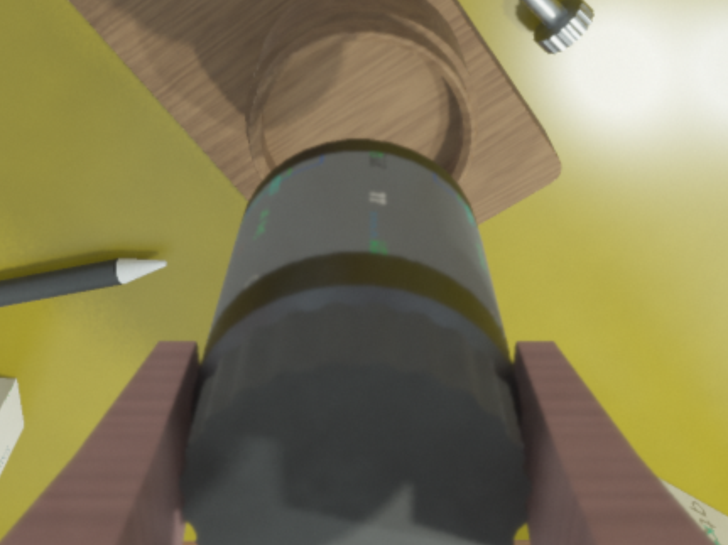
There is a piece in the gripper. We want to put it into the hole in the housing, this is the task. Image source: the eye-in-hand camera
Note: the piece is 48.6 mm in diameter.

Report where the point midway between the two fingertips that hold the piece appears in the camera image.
(356, 376)

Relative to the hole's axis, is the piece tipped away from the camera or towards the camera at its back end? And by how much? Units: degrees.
towards, 2.0 deg

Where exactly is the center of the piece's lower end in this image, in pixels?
(358, 242)

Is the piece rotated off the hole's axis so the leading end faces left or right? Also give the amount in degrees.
right, 0.6 deg

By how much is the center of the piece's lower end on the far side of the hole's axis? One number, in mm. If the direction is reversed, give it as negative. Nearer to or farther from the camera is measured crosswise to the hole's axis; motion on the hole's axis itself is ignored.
1.3

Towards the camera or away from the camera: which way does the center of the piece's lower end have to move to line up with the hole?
towards

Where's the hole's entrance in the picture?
(362, 140)

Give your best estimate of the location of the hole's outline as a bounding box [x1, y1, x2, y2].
[259, 43, 464, 227]

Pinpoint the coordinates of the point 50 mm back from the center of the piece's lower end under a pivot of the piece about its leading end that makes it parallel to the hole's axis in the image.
(359, 428)

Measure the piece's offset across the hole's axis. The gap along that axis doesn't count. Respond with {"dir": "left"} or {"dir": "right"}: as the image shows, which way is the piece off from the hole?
{"dir": "left"}

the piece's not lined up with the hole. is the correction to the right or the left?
to the right

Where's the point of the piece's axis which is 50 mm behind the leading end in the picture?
(356, 419)

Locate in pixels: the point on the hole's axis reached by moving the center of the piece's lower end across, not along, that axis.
(363, 236)

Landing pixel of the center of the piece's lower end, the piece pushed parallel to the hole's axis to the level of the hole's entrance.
(358, 145)

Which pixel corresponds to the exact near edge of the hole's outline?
(361, 43)

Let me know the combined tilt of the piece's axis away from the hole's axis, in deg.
2.1 deg
